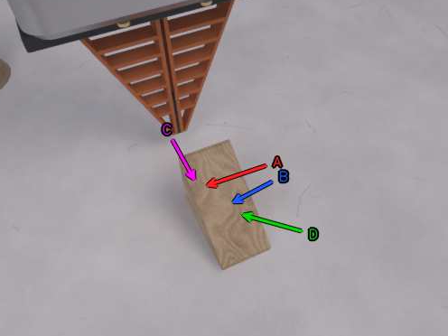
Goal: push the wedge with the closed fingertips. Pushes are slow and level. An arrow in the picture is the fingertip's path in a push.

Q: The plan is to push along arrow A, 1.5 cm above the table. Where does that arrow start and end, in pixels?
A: From (265, 165) to (208, 185)

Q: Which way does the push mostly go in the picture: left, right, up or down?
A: left

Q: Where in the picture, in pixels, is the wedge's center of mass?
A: (220, 201)

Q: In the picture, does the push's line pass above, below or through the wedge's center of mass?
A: Above it

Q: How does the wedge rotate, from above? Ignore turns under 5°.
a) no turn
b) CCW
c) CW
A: b
